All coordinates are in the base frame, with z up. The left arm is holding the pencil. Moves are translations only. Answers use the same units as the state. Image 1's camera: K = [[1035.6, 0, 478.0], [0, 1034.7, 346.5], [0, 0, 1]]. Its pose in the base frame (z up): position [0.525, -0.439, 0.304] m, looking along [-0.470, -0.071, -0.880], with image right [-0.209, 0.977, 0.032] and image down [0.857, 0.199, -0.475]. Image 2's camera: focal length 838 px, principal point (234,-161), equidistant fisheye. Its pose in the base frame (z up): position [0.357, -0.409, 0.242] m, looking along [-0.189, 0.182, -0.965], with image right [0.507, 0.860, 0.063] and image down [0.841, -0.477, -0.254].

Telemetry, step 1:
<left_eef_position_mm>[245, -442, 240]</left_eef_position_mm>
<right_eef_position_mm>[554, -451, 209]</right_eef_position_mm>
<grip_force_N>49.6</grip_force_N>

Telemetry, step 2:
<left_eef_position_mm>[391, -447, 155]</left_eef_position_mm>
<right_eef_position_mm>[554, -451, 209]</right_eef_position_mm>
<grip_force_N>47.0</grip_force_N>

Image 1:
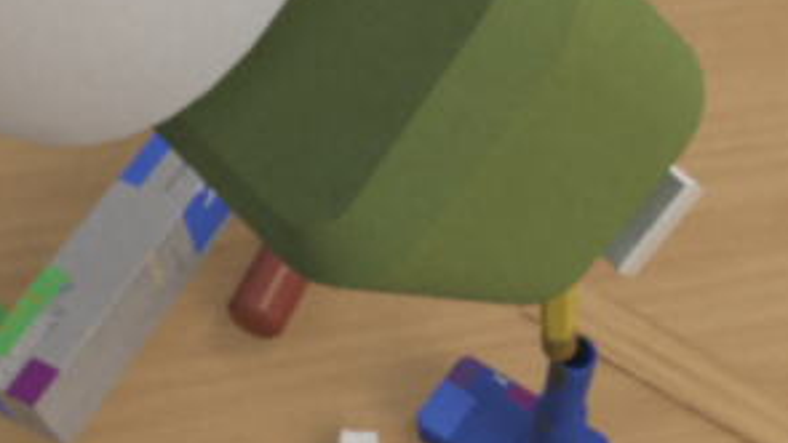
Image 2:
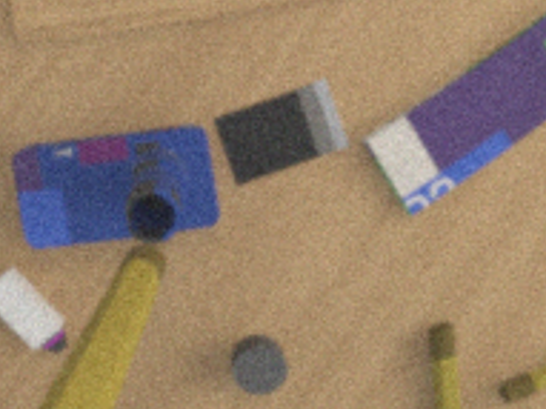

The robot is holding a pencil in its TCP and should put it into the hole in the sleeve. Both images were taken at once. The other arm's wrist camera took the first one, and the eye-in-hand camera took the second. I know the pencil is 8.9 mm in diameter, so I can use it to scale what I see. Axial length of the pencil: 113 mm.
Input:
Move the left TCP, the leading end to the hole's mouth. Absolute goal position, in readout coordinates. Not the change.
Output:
[385, -442, 143]
